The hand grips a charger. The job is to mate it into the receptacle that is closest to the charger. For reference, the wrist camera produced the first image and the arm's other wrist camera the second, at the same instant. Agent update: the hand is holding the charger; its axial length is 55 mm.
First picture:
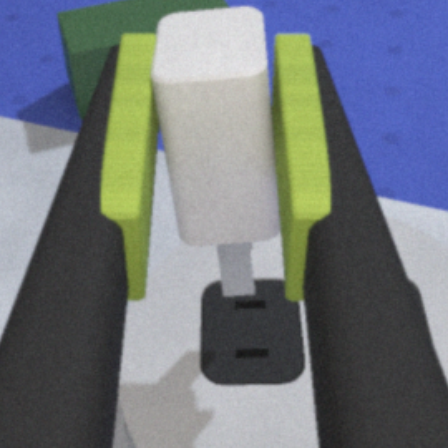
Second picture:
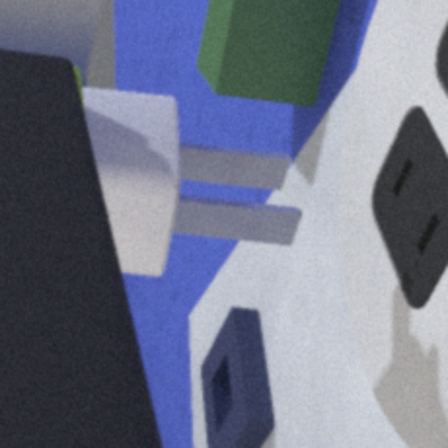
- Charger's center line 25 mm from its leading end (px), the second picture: [127, 180]

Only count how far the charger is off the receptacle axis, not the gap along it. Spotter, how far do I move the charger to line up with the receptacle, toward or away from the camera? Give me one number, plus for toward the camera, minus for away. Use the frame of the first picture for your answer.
+0.7 mm

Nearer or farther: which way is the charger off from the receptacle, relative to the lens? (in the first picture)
Farther
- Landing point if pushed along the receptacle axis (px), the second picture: [408, 212]
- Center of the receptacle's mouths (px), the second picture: [415, 204]
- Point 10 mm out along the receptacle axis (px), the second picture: [349, 196]
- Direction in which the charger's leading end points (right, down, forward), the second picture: [0.99, 0.11, -0.07]

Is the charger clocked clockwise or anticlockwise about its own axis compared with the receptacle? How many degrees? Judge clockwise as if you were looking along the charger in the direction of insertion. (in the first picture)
0°
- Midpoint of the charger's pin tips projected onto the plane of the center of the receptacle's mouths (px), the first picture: [240, 325]
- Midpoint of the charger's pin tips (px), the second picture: [292, 199]
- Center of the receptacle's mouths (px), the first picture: [251, 328]

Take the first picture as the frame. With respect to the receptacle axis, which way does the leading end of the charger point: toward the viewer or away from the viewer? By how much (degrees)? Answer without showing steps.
Toward, 4°
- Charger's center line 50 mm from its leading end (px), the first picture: [212, 66]
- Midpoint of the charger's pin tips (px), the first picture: [238, 270]
